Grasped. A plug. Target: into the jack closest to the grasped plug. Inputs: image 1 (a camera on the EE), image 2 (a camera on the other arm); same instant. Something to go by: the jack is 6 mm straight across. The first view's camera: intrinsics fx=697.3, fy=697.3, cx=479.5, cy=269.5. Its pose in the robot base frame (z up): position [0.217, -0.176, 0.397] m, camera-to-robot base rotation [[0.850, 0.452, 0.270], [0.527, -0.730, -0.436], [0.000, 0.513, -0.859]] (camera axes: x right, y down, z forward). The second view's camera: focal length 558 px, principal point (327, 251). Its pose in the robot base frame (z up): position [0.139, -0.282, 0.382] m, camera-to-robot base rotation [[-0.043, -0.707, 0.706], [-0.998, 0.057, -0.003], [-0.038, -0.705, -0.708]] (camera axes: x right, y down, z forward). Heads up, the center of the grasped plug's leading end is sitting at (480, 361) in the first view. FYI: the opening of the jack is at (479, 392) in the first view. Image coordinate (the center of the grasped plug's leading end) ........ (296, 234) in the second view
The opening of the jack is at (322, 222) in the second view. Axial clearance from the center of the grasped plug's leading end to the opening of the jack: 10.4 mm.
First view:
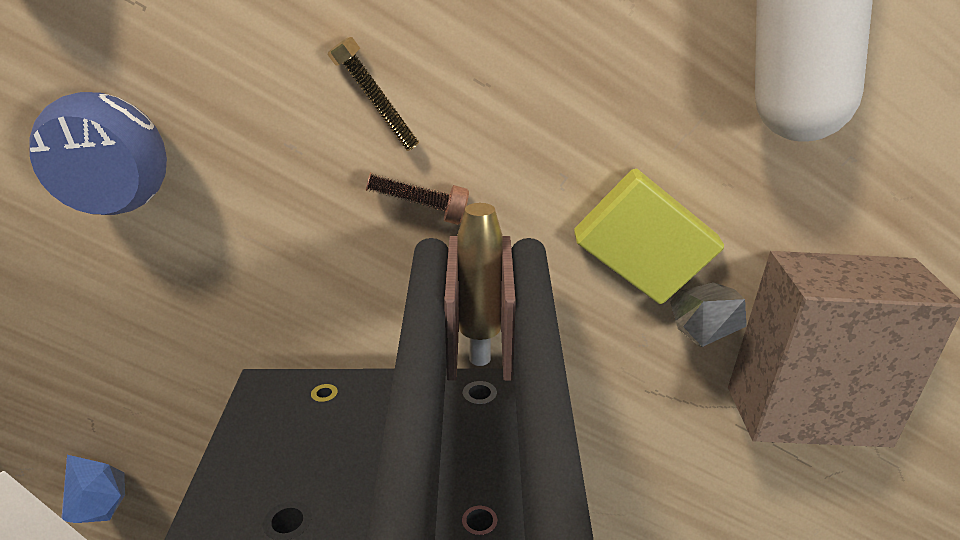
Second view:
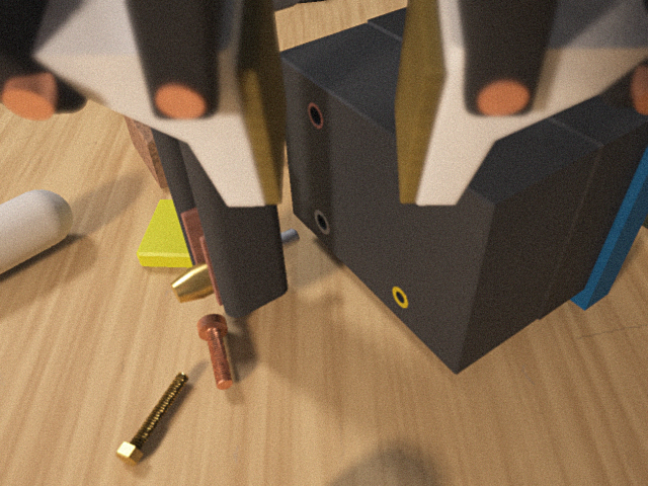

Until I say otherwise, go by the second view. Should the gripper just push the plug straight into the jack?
Yes. It's lined up and straight, so slide it straight in.
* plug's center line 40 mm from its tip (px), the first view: (480, 225)
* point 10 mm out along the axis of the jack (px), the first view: (479, 362)
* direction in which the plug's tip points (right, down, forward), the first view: [0.00, 0.86, 0.51]
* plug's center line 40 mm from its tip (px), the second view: (187, 287)
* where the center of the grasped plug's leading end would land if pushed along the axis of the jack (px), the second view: (321, 222)
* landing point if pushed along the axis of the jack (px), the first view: (480, 392)
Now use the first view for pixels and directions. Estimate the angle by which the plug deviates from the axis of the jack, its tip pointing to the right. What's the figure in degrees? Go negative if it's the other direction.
0
